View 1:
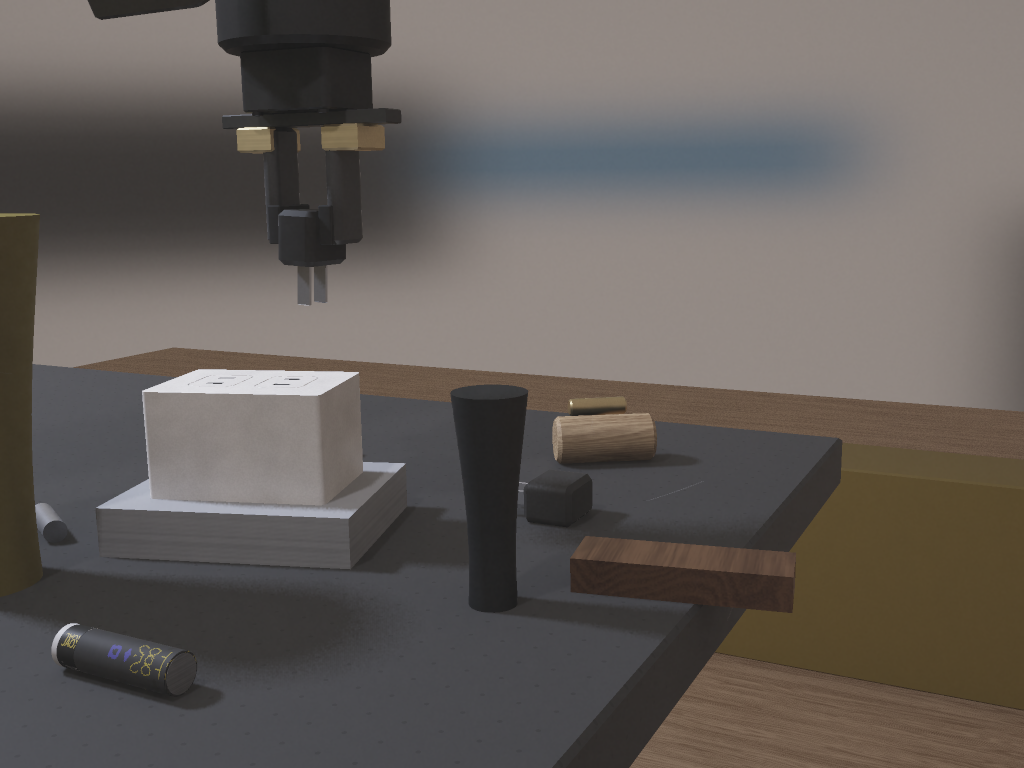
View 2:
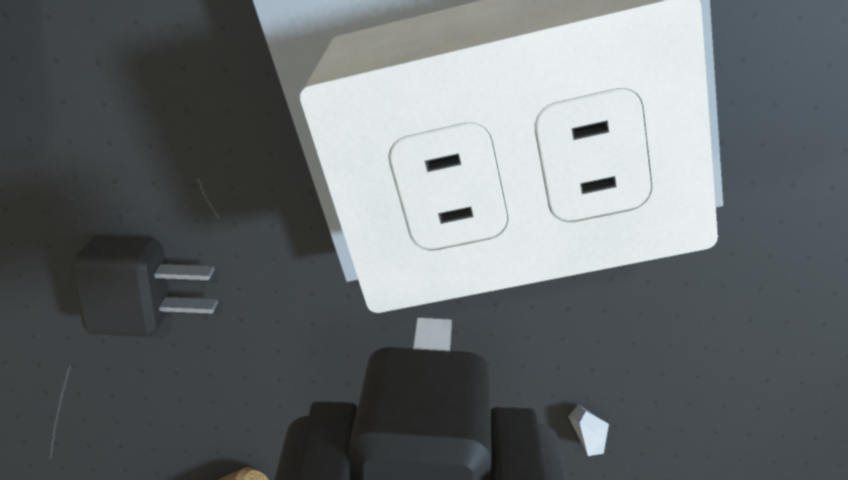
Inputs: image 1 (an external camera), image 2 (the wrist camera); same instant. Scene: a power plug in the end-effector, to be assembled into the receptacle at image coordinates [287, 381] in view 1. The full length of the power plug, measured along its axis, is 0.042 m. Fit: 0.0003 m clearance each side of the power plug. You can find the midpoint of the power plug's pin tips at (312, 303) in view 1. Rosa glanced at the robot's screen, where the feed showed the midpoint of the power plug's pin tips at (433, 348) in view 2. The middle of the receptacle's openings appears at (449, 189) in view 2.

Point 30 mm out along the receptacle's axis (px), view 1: (283, 315)
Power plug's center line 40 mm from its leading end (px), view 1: (312, 215)
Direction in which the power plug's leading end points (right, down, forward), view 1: [-0.04, 0.98, 0.20]
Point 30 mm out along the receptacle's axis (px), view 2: (451, 255)
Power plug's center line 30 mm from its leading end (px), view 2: (422, 464)
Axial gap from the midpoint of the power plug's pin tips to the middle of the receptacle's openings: 33.0 mm
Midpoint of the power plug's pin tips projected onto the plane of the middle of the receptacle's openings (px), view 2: (434, 264)
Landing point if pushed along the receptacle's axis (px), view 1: (316, 375)
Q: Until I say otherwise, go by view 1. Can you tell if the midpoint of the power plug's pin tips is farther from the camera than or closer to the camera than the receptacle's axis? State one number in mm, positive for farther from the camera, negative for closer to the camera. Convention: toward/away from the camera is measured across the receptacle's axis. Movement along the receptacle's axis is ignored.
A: 13.5
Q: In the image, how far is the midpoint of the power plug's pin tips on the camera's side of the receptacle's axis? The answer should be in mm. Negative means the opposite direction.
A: -13.5
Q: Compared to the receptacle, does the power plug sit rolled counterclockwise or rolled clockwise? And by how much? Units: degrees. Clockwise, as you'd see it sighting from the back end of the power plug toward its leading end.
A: Clockwise, 15°
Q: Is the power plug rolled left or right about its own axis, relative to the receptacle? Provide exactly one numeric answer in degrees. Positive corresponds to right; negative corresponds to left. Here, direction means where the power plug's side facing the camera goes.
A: -15
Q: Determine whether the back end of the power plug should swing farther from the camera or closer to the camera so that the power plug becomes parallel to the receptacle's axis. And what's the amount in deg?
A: Farther, 1°
